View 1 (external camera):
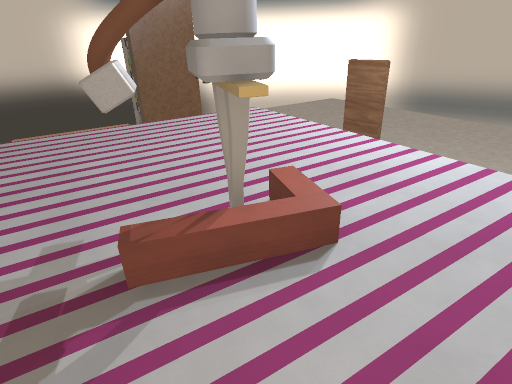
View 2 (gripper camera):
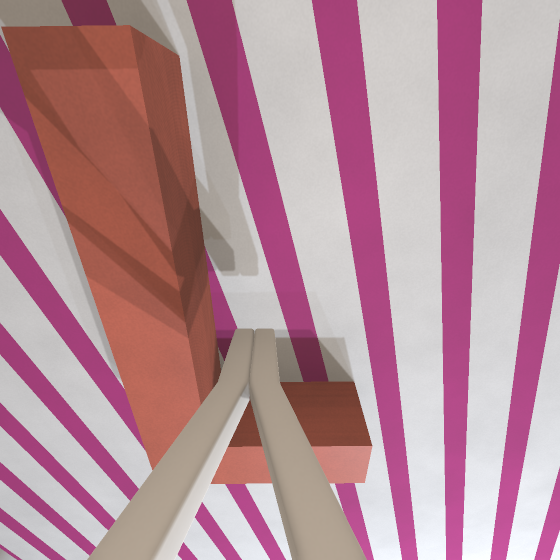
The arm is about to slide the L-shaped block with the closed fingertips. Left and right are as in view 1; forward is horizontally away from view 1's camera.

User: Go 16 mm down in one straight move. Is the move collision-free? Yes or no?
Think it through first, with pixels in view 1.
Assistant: Path of the gripper's tip: (236, 207) to (238, 224)
Height above the table: 23 mm to 6 mm
Nothing is in the way.
Answer: Yes
